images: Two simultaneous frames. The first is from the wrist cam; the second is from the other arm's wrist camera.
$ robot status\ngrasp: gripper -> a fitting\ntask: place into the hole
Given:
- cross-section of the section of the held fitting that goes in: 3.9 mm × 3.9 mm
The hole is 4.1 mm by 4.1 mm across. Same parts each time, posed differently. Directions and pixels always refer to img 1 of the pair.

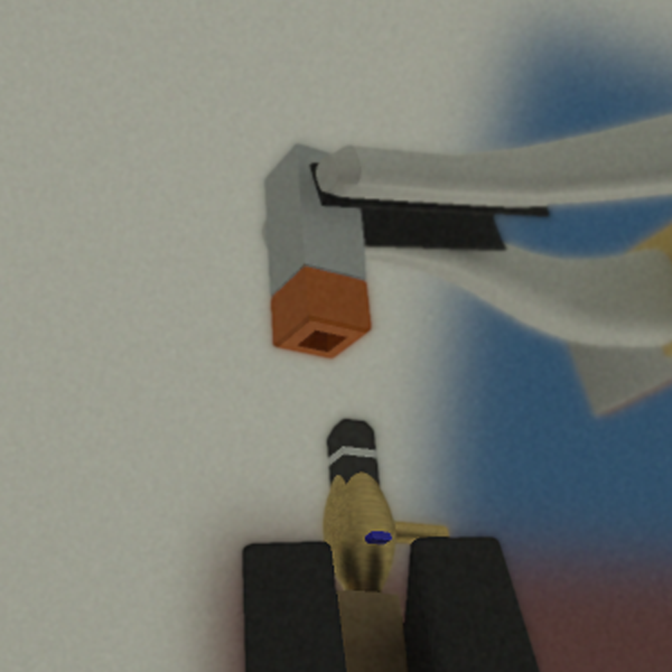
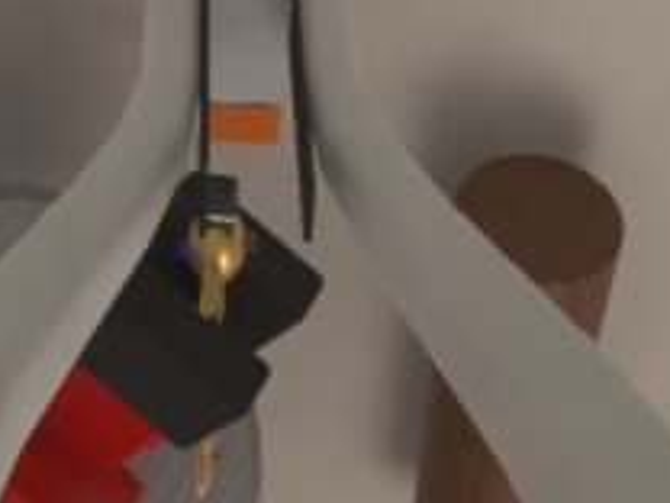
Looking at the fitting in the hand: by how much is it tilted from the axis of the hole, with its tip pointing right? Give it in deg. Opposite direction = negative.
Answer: 0
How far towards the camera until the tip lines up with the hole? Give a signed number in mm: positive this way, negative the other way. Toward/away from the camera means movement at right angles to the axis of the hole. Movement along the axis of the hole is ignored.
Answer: -0.7
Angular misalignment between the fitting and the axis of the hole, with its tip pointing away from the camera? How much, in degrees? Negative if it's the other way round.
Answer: 0
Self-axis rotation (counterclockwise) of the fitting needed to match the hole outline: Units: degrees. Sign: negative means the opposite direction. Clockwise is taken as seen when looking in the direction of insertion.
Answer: -7
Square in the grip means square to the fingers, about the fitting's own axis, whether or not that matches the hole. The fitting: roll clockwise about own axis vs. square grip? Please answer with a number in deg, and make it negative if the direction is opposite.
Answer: 22
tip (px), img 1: (349, 422)
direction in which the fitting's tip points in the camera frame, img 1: [-0.02, -0.86, 0.51]

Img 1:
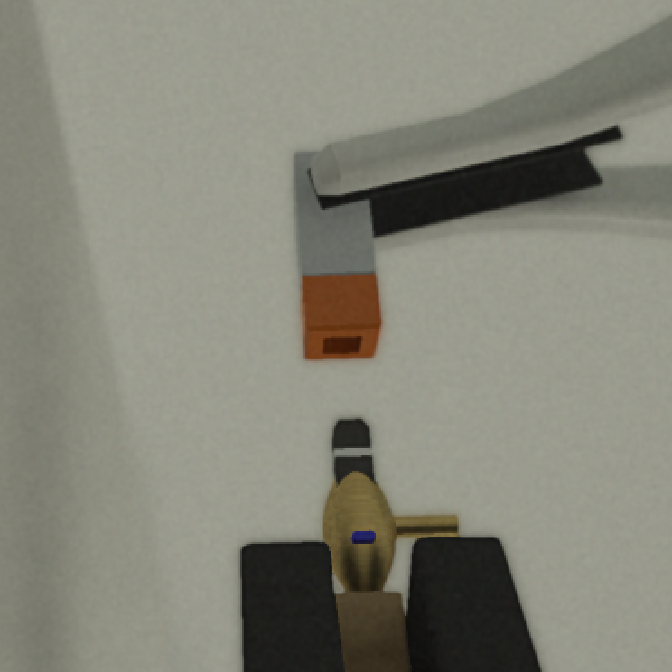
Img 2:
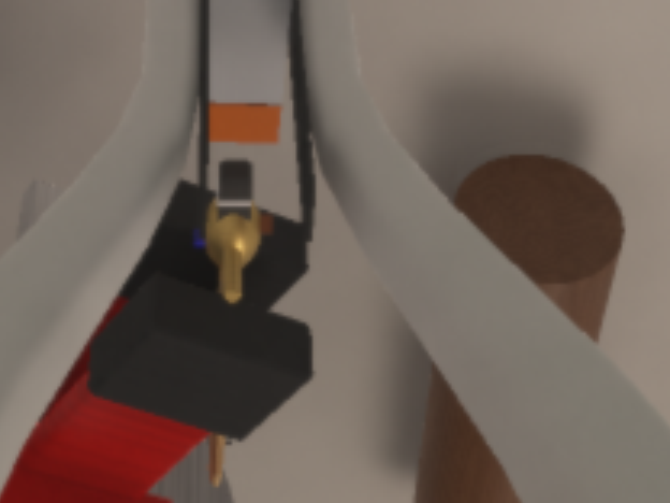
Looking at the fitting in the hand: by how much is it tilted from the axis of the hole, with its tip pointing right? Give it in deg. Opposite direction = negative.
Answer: 0
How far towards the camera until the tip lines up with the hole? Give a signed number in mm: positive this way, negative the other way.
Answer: 0.0
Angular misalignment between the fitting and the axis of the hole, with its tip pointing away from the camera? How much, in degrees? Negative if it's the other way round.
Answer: 0
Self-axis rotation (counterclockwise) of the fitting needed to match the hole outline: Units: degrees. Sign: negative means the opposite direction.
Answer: 0
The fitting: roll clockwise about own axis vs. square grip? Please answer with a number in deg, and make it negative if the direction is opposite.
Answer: 0
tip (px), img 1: (349, 422)
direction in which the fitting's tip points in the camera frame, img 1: [-0.02, -0.86, 0.51]

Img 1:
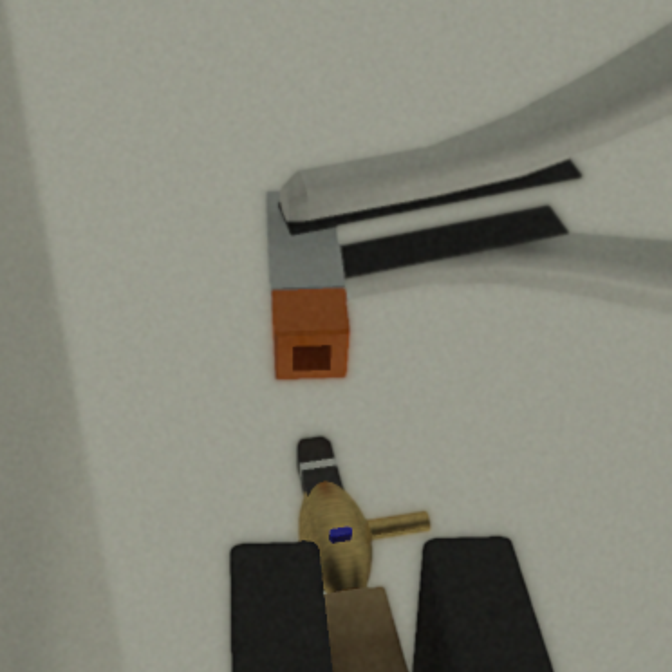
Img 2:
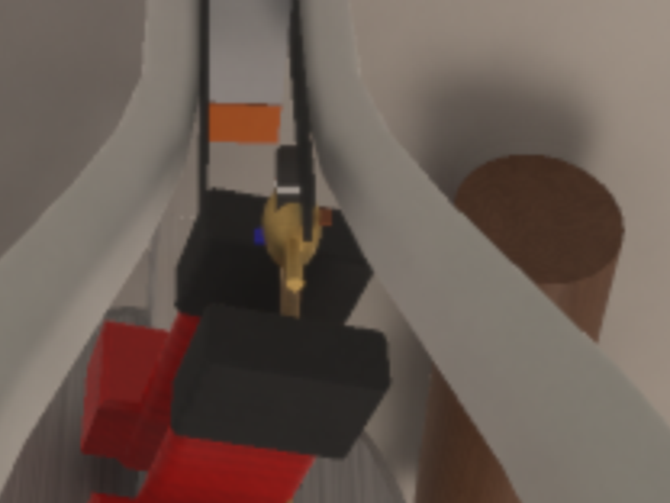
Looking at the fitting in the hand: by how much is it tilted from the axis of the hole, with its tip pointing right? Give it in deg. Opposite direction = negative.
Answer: -8
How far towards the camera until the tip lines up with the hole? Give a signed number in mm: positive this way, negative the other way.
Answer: 6.4
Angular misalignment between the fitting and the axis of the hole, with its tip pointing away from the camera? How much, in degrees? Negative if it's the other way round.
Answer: -3
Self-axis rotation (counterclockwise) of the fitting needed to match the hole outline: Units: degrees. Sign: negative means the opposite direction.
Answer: 0
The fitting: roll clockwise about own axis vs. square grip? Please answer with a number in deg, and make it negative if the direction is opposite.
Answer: 0
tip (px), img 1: (310, 442)
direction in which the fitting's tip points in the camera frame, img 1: [-0.15, -0.72, 0.67]

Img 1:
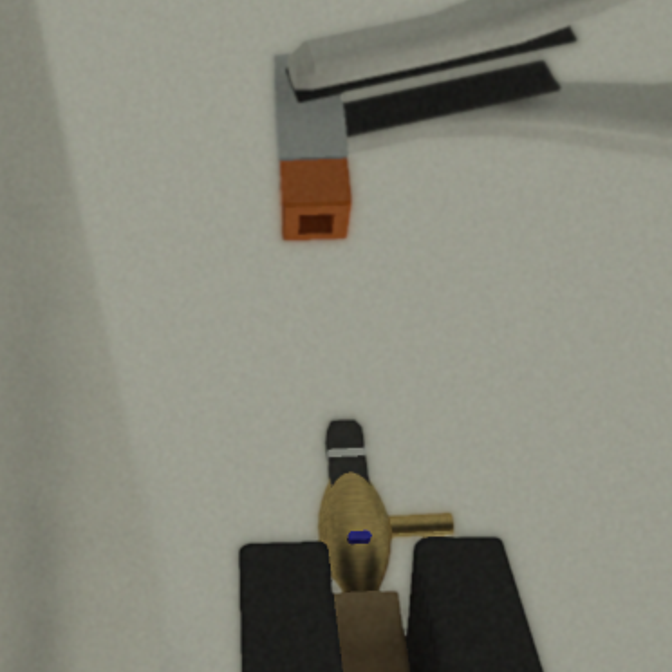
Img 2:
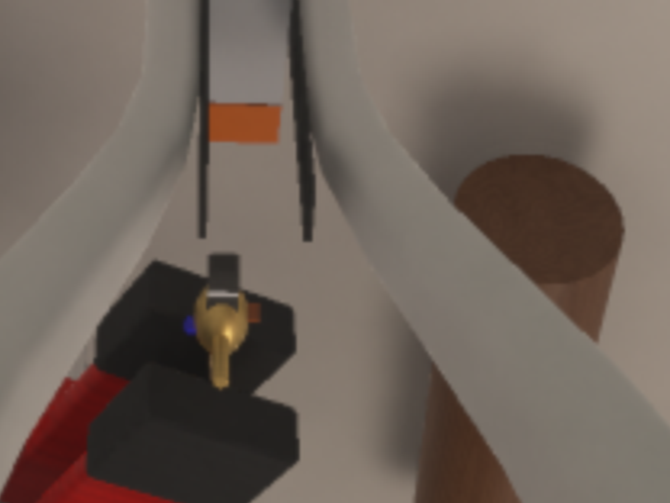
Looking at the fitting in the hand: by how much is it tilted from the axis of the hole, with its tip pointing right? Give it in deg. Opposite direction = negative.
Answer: -1
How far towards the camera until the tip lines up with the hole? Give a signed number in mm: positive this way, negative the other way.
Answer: -0.7
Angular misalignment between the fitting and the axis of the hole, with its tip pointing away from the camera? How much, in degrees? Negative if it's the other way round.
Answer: -1
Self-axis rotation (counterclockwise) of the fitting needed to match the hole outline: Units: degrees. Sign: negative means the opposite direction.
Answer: 0
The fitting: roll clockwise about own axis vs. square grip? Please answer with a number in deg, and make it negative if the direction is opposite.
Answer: 0
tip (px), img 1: (342, 423)
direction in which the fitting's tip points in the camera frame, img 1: [-0.04, -0.86, 0.51]

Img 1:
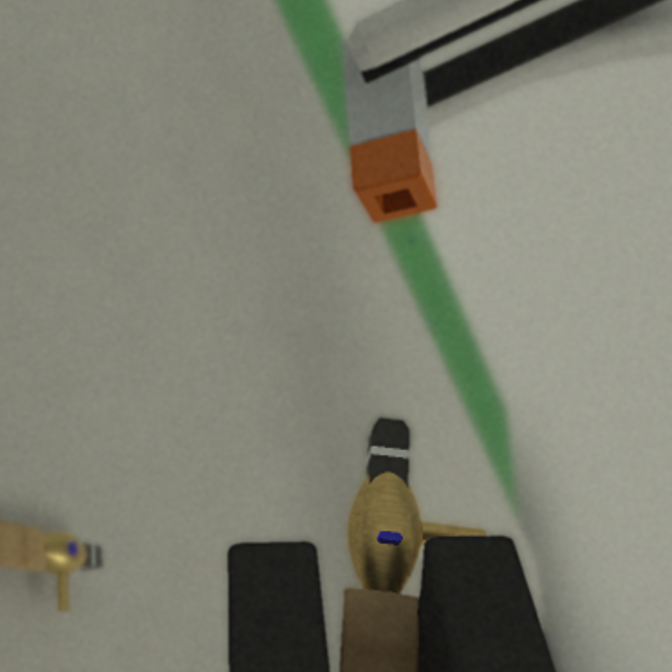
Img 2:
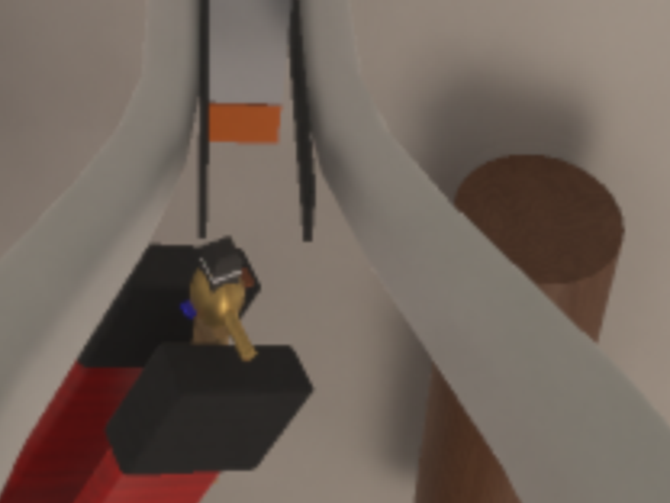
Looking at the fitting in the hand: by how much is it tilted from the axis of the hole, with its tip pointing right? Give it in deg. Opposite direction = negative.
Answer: 7
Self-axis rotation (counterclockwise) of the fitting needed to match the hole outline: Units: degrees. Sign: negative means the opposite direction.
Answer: 25
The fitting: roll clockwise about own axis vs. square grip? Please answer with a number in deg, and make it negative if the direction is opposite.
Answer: 3
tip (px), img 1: (389, 422)
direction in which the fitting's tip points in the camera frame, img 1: [0.13, -0.86, 0.49]

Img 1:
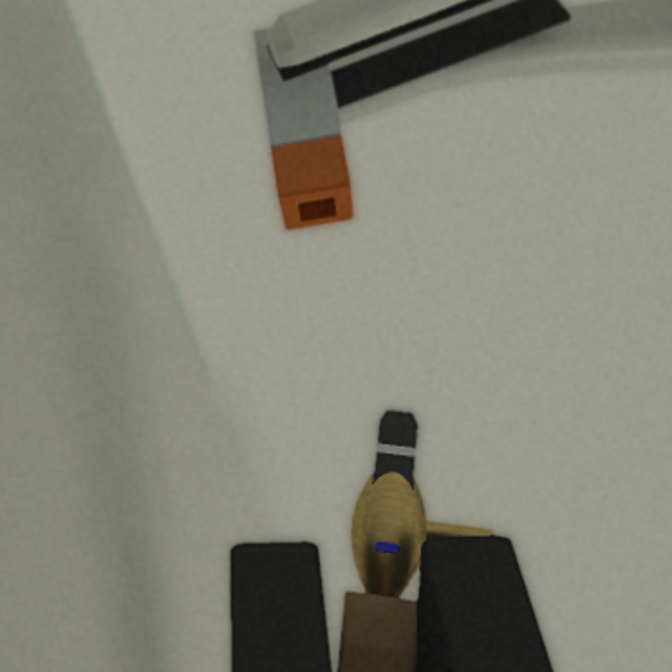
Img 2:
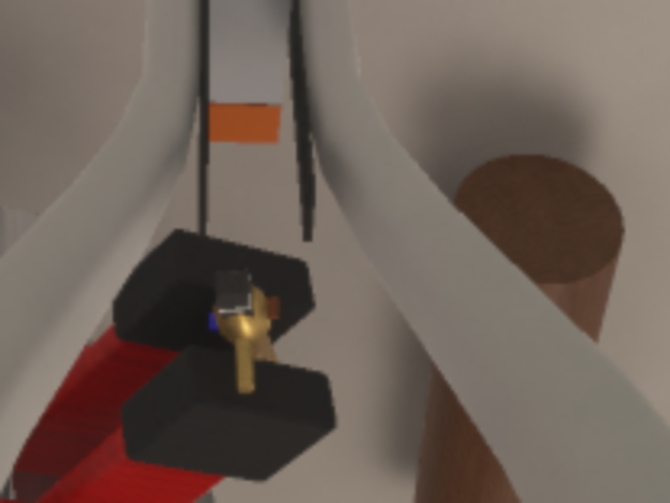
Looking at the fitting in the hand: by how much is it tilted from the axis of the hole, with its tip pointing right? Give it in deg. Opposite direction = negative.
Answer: 16
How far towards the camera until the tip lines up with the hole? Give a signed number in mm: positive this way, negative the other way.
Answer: 0.0
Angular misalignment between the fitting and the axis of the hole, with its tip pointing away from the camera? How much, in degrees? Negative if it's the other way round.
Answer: -11
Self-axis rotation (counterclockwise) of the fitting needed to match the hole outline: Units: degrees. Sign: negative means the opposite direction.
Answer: 1
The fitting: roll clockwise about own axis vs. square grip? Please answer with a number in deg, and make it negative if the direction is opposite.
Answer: -7
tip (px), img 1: (399, 412)
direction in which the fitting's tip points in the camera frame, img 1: [0.14, -0.96, 0.25]
